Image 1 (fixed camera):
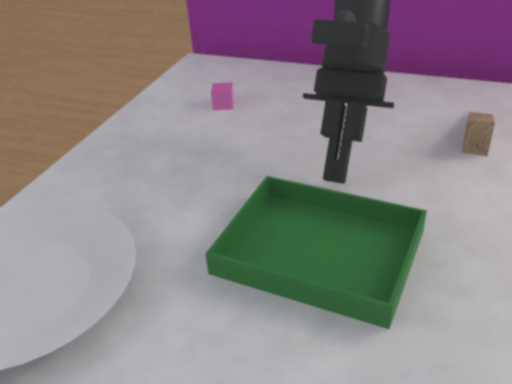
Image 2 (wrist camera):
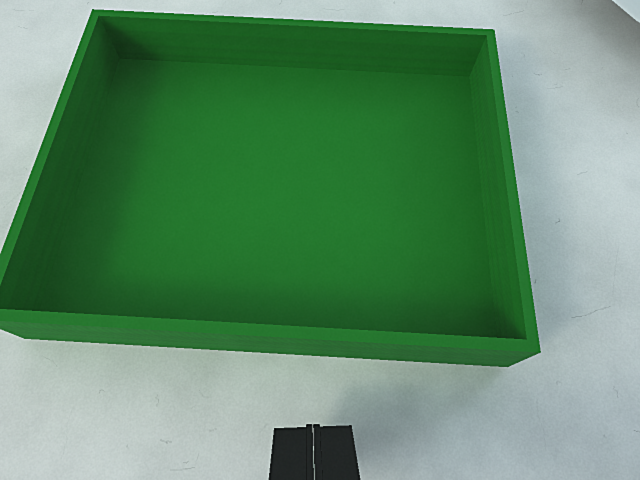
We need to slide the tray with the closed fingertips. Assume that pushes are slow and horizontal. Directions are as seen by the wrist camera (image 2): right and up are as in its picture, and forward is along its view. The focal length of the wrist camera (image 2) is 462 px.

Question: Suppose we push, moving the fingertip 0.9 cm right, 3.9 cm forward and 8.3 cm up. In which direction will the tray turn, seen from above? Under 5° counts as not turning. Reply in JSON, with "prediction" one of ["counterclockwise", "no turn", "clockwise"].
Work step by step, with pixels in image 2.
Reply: The push goes from (313, 453) to (336, 204).
In image 2, it goes mostly up.
The center of mass is at (280, 178). Projected to the push's height, it's at (279, 170).
The push's line passes right of the center of mass.
Pushing up, right of the center of mass, turns it counterclockwise.
Answer: {"prediction": "counterclockwise"}

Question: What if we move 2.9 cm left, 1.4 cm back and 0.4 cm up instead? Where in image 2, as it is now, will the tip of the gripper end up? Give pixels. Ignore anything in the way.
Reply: (214, 460)

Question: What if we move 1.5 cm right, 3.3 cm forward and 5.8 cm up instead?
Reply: (353, 267)
